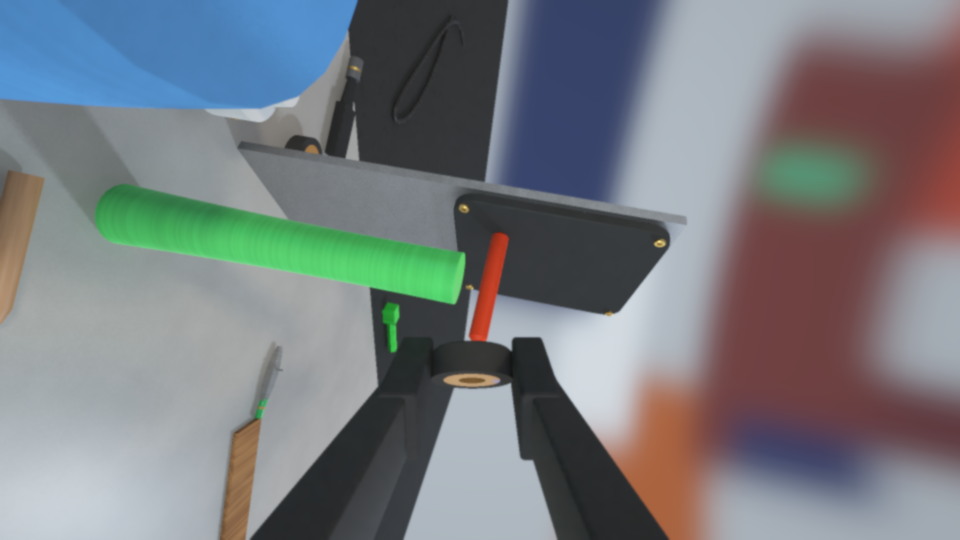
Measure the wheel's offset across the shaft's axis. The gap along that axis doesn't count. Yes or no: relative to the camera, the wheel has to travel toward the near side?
No

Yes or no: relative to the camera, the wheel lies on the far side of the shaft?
No

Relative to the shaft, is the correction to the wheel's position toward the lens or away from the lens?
Away from the lens

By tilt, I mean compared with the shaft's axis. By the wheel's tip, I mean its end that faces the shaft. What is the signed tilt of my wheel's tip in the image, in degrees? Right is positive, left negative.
-12°
